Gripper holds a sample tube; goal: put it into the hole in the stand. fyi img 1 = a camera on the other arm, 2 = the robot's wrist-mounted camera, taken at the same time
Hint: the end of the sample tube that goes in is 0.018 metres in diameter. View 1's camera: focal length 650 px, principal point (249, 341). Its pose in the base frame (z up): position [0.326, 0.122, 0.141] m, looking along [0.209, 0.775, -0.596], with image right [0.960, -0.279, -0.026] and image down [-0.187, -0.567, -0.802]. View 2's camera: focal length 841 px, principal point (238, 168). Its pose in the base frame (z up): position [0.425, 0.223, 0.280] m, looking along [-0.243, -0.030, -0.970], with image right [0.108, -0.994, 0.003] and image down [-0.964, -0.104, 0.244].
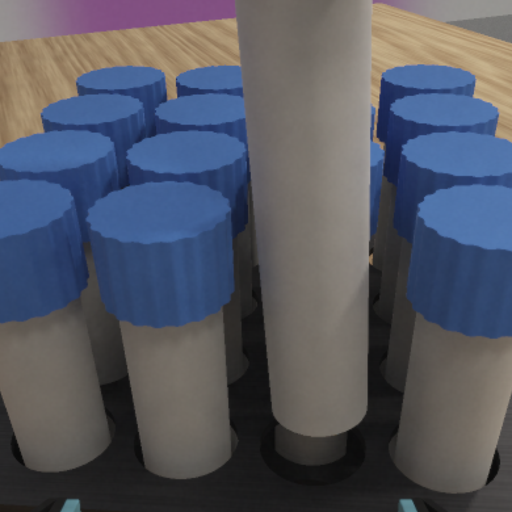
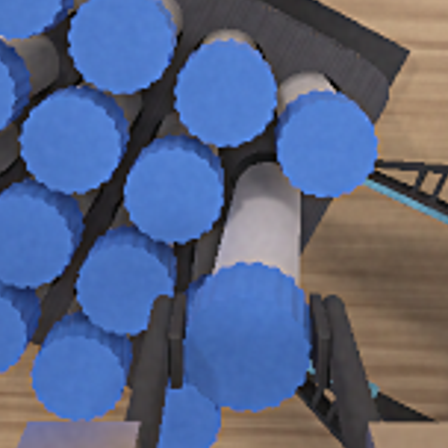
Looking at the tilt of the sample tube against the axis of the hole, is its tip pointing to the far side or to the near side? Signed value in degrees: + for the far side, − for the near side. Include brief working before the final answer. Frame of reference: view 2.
If it were straight, the sample tube would be seen about 16° from end-on
It's seen about 18° from end-on
Its back end leans 18 - 16 = 2° to the far side, so its tip points to the near side
So: -2

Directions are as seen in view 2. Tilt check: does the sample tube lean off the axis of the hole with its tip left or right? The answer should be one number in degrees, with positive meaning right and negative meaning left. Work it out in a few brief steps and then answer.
Tip at (267, 192)
50 mm back along its center line: (258, 262)
If it were straight, that would be at (276, 255)
The difference has a component of 18.9 px left
At about 4.58 px/mm, that's 18.9 / 4.58 = 4.1 mm
Its back end leans asin(4.1 / 50) = 5° that way, so its tip points right
So: 5

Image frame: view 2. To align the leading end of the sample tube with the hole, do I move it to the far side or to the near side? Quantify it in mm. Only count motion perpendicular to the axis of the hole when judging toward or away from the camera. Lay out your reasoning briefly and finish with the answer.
View 2: tip at (267, 192), hole at (265, 187)
View 1: tip at (319, 408), hole at (312, 444)
Let g be the gap along the axis, d the offset away from view 2's camera, and s the offset to the right in view 2
s ≈ 0.3 mm
In view 2 it looks 1.6 mm out along the axis: 0.27 g + 0.96 d = 1.6
In view 1 it looks 6.9 mm out along the axis: 0.7 g - 0.42 d - 0.57 s = 6.9
Solving: g = 9.5 mm, d = -1.0 mm
So: far side, 1.0 mm

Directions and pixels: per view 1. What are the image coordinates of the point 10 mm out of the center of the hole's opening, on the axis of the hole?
(314, 407)

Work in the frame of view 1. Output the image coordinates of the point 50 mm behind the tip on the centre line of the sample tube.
(308, 148)

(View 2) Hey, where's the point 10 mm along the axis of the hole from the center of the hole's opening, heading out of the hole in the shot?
(267, 197)

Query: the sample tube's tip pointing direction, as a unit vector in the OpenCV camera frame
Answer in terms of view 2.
[0.08, -0.28, 0.96]

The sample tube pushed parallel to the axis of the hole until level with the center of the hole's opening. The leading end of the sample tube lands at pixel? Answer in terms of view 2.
(266, 183)

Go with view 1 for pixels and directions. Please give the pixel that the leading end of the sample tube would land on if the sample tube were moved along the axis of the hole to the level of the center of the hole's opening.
(317, 443)

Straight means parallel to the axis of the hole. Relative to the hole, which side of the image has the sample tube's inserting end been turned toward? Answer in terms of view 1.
Right

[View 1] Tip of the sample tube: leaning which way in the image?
Right
